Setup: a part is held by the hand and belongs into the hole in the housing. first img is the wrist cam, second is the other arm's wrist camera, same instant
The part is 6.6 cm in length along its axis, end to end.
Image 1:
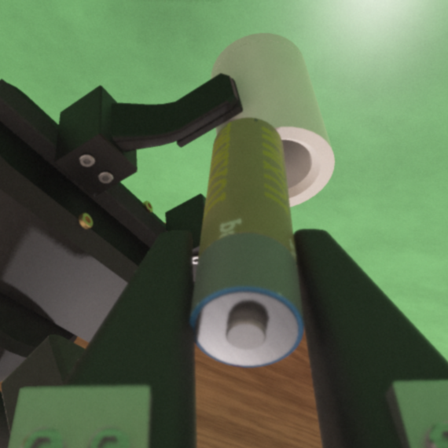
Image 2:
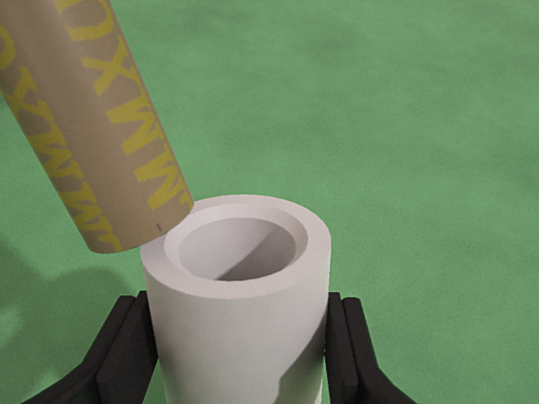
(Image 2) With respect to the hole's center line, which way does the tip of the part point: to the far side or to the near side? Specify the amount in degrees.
5.9° to the near side
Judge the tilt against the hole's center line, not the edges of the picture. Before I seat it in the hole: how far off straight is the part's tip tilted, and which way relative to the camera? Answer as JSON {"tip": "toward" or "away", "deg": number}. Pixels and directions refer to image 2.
{"tip": "toward", "deg": 5.9}
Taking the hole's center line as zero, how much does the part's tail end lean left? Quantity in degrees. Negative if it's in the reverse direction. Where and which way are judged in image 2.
+15.6
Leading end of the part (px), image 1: (247, 149)
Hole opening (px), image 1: (277, 171)
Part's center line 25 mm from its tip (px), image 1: (247, 200)
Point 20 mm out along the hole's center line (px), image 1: (287, 225)
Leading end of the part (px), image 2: (142, 222)
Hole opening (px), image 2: (236, 236)
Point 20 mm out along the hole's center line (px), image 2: (230, 124)
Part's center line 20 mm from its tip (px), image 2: (86, 107)
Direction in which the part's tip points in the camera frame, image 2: [0.29, 0.86, 0.41]
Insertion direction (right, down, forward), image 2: [0.01, 0.88, 0.47]
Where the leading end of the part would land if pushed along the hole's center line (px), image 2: (145, 242)
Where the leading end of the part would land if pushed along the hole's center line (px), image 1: (246, 140)
